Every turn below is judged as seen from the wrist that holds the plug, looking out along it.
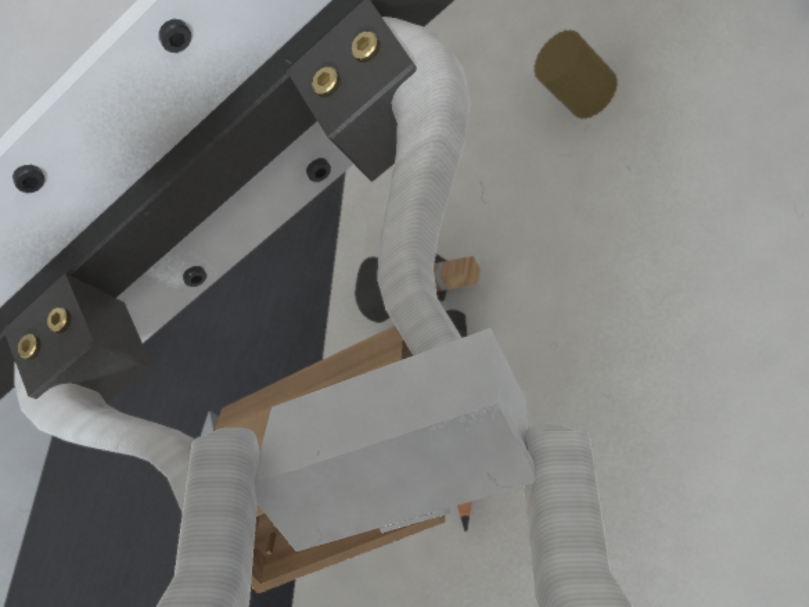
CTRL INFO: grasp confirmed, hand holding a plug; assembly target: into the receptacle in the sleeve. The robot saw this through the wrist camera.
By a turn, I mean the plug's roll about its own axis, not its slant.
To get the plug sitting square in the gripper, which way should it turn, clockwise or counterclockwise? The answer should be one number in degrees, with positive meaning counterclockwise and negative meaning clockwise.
-26
